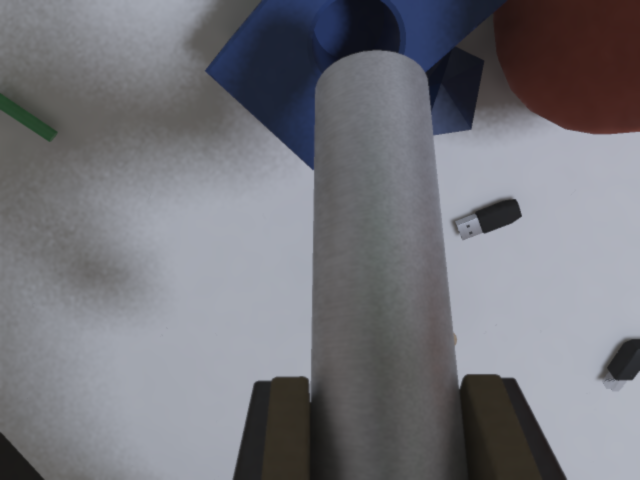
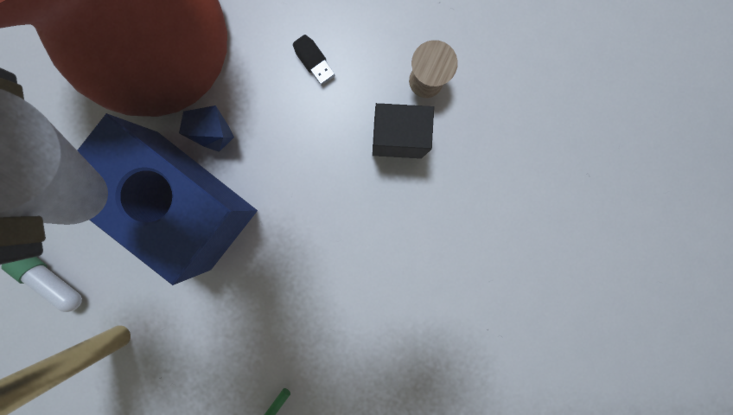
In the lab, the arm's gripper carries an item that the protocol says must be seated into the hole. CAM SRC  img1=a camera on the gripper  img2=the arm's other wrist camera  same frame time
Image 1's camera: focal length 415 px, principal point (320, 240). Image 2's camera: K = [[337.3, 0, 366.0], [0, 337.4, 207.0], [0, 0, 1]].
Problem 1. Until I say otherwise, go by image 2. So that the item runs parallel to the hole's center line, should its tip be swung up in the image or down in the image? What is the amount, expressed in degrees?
Up, 5 degrees

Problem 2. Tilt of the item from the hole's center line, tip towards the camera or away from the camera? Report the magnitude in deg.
Away, 32 degrees

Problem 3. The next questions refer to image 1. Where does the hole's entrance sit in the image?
(356, 45)

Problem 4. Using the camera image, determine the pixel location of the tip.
(370, 93)

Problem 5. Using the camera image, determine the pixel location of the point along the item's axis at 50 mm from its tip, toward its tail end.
(379, 302)

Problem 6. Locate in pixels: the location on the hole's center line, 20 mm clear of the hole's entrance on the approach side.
(361, 61)

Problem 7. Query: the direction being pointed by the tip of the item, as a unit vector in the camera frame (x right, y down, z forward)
[0.01, -0.94, 0.35]

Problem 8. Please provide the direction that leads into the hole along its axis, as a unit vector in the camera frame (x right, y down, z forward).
[0.00, -0.61, 0.80]

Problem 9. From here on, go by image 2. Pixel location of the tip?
(68, 192)

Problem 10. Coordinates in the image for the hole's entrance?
(144, 196)

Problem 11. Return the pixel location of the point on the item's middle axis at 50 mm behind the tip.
(31, 176)

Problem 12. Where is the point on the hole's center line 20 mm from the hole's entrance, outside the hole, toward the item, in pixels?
(118, 195)

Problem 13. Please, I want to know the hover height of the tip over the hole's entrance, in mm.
48.4 mm

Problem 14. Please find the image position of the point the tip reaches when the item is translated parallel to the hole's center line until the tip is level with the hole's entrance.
(144, 196)

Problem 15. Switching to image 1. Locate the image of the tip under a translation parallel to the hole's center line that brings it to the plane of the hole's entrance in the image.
(355, 46)
